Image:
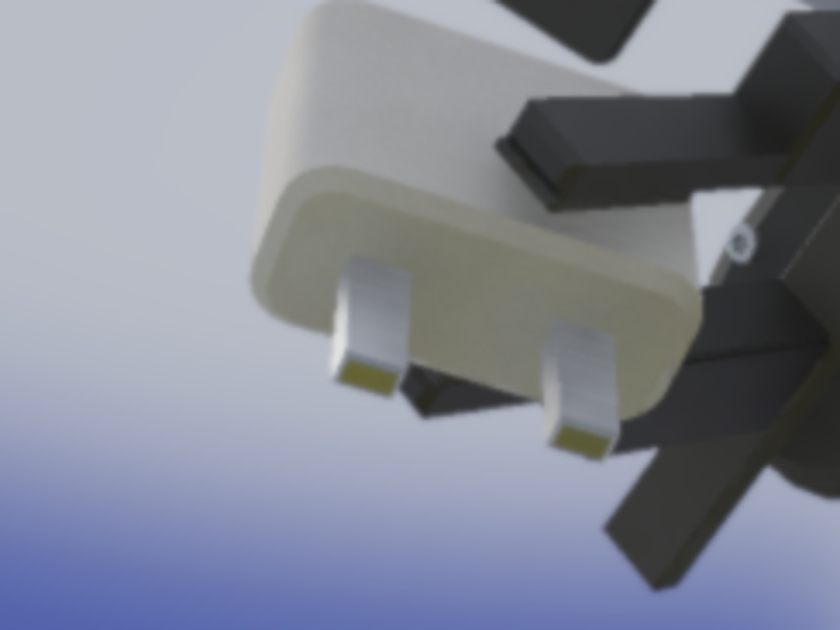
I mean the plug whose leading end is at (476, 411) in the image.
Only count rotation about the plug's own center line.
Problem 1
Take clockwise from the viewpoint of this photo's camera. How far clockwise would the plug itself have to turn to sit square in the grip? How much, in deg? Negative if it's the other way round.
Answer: 7
